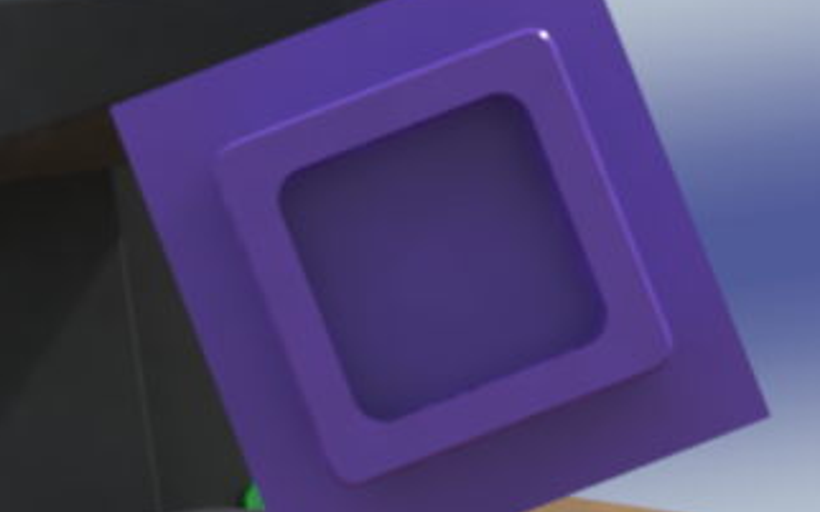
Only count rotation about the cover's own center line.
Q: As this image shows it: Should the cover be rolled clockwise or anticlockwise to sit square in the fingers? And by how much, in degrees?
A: 13 degrees clockwise
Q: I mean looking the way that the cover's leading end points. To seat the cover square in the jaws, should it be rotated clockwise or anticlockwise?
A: Anticlockwise
